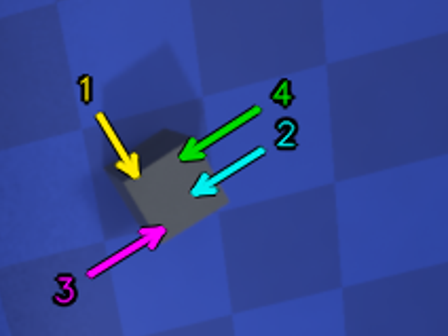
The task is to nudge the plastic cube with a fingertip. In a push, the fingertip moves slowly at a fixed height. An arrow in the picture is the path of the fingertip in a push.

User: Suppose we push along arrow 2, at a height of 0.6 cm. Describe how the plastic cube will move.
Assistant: It slides, and turns clockwise by about 35° (seen from above).
